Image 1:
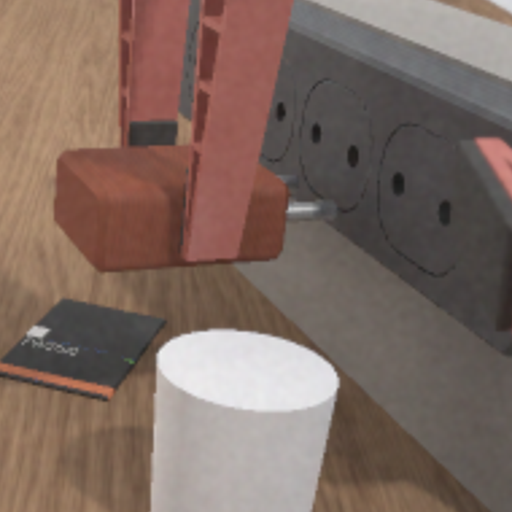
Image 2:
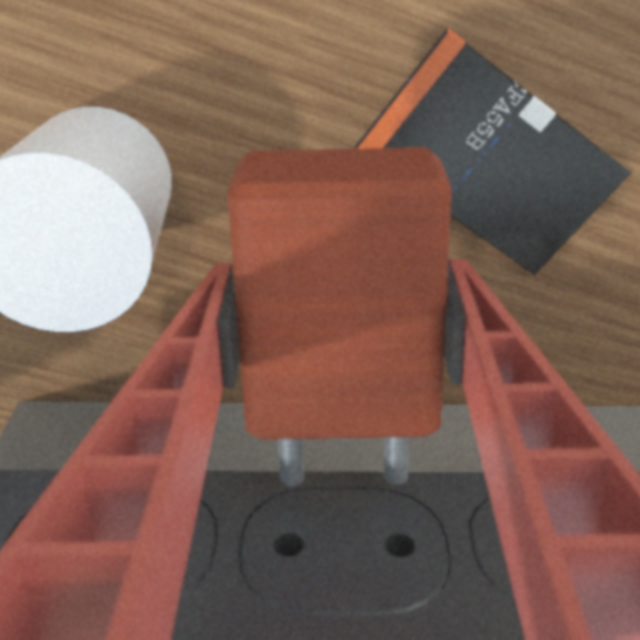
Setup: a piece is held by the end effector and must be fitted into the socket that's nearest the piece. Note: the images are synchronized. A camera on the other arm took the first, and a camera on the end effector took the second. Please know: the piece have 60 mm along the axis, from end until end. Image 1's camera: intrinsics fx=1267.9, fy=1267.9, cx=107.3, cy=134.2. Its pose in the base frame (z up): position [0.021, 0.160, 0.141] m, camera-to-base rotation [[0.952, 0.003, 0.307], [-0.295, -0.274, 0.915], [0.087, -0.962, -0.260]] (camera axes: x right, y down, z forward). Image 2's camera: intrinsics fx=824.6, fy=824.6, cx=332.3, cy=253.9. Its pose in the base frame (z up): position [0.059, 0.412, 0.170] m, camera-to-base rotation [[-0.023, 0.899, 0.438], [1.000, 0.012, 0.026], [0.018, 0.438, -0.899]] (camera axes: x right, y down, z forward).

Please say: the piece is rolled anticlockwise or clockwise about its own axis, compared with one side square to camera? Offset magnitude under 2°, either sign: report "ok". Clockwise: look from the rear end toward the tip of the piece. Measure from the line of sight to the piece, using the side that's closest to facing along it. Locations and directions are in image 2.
ok

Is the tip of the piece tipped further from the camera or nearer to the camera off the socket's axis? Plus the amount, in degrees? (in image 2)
1° nearer

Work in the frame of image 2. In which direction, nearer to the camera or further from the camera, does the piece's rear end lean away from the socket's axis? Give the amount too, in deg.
1° further

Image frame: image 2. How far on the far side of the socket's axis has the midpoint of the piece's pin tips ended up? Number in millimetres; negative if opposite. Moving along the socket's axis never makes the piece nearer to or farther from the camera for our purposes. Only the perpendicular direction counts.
12.9

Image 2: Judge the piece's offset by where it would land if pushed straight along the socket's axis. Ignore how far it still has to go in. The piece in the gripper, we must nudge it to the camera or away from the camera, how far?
To the camera, 12.9 mm.

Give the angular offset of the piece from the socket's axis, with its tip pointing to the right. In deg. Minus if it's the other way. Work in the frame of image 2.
2

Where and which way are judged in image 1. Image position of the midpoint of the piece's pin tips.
[314, 196]

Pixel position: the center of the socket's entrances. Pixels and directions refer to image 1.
[334, 144]

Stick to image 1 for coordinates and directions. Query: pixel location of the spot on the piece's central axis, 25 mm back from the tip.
[219, 201]

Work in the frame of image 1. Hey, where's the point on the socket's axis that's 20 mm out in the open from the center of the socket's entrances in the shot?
[256, 144]

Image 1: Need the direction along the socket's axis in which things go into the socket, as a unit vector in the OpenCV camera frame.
[0.95, 0.00, 0.31]

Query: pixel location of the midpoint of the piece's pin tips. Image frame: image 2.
[344, 479]

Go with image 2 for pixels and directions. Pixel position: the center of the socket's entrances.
[344, 545]

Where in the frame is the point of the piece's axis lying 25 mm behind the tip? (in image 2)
[342, 362]

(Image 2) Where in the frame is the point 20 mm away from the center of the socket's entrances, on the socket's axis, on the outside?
[348, 452]

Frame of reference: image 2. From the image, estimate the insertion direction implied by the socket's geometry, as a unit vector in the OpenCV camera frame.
[-0.02, 0.90, 0.44]

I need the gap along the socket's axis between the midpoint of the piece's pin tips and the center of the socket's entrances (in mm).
3.1

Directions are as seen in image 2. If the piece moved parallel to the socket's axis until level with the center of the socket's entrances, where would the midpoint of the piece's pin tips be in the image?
[343, 492]

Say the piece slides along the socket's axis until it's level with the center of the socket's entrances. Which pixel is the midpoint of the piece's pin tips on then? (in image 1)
[326, 196]

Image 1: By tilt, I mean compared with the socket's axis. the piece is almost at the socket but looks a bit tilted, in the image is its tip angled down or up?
its tip is angled up.

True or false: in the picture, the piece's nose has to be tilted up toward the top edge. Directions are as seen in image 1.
False

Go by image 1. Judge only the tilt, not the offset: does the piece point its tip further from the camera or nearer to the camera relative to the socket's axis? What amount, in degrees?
2° further

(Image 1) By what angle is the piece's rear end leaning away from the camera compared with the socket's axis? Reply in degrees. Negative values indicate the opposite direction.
-2
